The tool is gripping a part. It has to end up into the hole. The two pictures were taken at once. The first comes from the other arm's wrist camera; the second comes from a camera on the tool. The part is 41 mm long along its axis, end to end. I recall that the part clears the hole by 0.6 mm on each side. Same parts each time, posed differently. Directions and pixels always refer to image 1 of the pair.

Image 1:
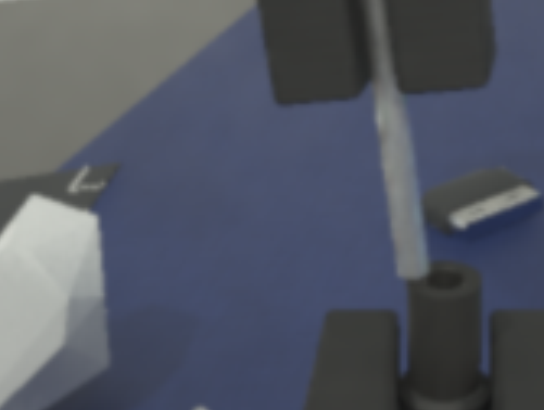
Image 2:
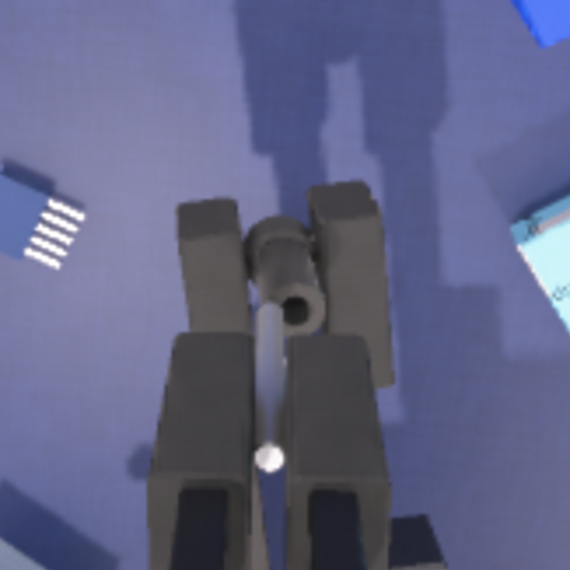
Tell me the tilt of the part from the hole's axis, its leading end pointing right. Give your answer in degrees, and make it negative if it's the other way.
6
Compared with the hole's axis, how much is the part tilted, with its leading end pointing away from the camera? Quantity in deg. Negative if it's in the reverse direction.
-5
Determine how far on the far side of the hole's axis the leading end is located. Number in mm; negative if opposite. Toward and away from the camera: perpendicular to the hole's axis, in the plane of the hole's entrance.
0.5
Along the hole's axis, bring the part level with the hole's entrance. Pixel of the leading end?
[414, 276]

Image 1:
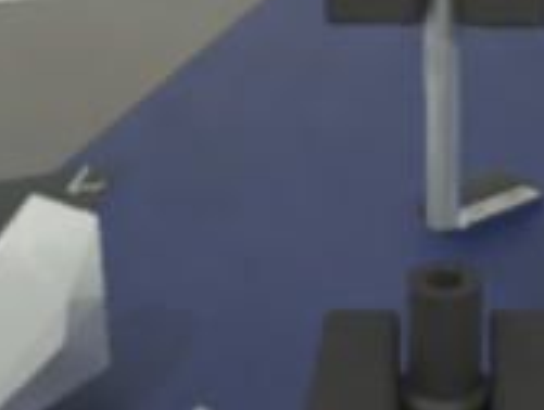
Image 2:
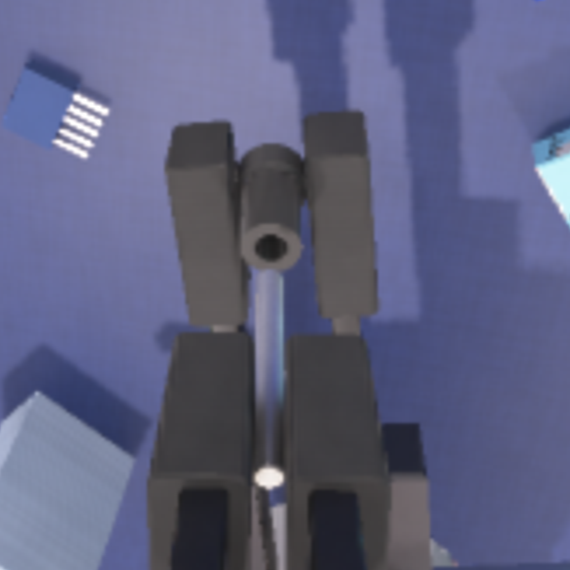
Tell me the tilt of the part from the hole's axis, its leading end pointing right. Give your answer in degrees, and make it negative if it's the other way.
0
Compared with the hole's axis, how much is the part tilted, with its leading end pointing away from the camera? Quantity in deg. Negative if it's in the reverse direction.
0
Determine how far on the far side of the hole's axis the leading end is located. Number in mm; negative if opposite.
-0.1
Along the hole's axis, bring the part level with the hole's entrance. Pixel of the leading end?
[442, 278]

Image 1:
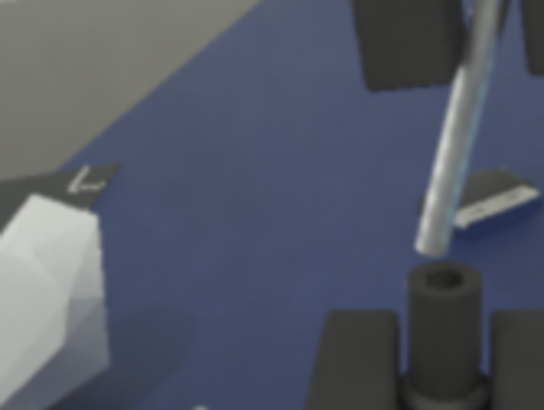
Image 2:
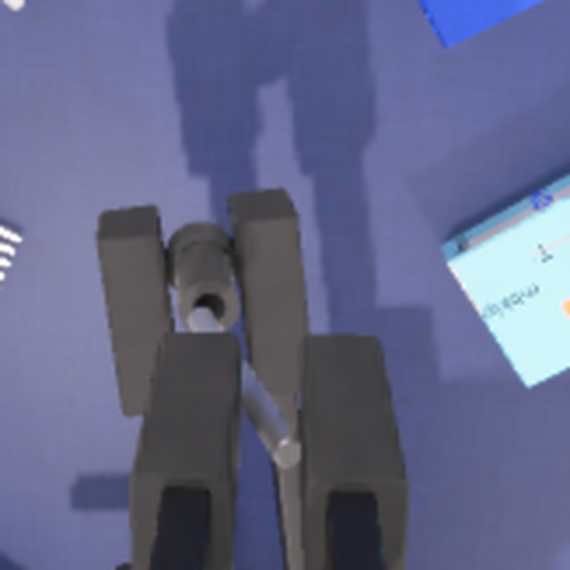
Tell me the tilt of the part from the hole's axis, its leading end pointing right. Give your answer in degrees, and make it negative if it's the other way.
-13
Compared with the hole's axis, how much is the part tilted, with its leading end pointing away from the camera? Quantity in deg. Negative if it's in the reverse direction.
1
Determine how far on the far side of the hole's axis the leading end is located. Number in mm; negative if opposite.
0.5
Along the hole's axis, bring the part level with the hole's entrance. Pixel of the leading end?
[431, 276]

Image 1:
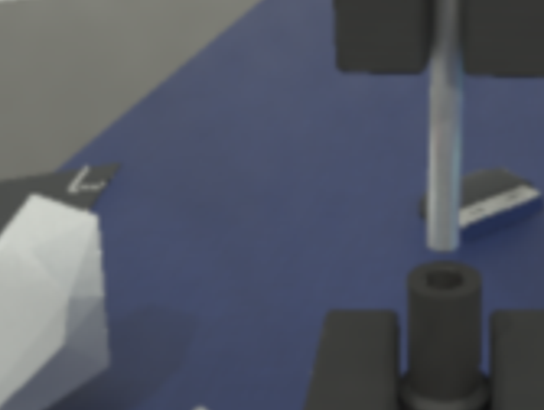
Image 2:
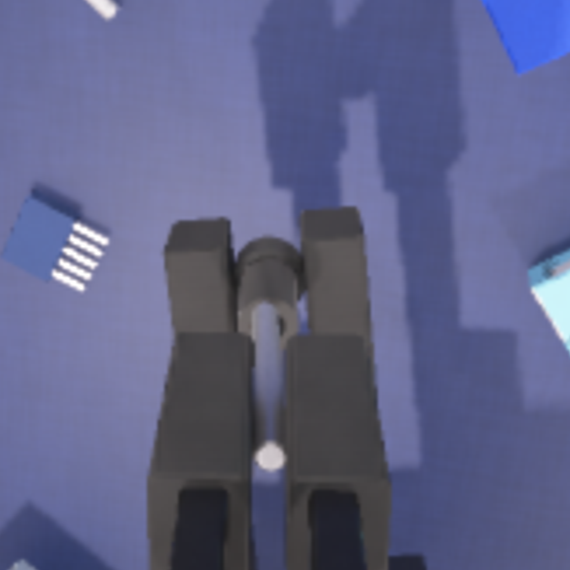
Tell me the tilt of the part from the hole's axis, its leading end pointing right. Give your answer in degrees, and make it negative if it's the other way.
-2
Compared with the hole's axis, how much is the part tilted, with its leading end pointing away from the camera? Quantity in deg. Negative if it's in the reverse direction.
0
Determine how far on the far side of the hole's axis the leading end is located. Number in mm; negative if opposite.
3.7
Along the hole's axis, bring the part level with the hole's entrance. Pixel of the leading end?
[443, 265]
